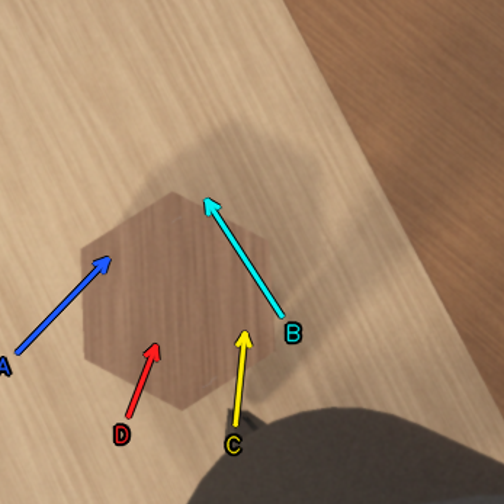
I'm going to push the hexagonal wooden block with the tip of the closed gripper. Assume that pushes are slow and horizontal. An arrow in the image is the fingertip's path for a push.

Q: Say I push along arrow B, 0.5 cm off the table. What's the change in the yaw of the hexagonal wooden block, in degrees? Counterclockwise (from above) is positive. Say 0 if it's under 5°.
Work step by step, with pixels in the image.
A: The push goes from (281, 316) to (207, 200).
In the image, it goes mostly up.
The center of mass is at (174, 299).
The push's line passes right of the center of mass.
Pushing up, right of the center of mass, turns it counterclockwise.
Answer: 25
